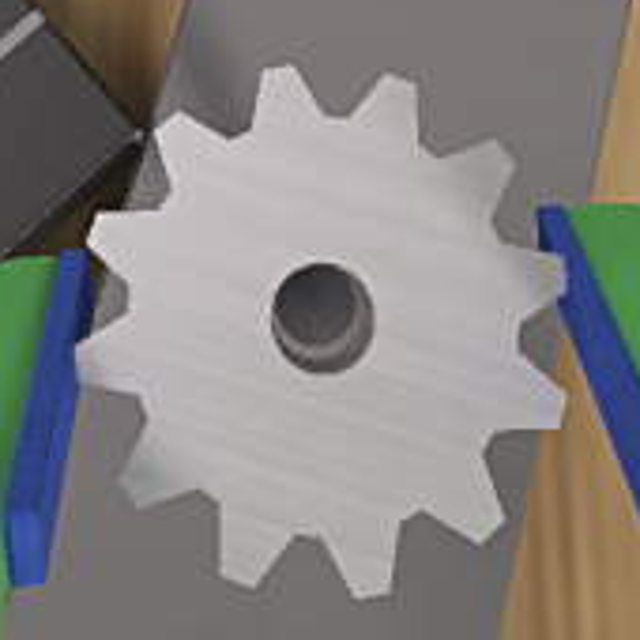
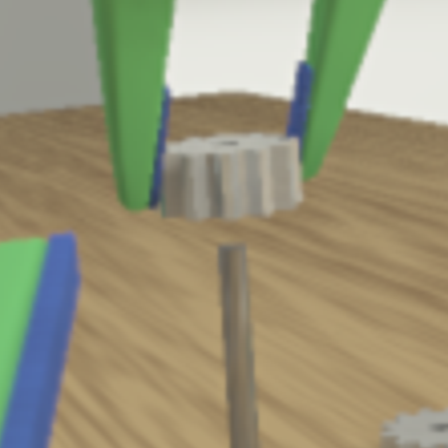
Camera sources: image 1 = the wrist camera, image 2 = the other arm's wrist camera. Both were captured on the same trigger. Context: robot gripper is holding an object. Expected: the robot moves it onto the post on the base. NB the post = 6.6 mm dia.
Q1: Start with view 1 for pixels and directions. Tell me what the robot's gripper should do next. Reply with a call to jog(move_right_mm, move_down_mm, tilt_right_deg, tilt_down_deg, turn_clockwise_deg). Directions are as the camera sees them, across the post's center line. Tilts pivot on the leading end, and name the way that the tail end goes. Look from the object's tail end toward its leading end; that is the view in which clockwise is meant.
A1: jog(0.2, -0.1, 0, 0, 0)
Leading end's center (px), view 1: [316, 308]
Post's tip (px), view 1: [315, 302]
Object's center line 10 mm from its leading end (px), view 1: [320, 315]
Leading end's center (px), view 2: [228, 206]
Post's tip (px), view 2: [231, 246]
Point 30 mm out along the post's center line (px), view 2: [222, 110]
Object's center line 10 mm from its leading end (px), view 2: [225, 160]
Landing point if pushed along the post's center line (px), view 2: [231, 246]
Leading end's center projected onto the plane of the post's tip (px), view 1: [312, 303]
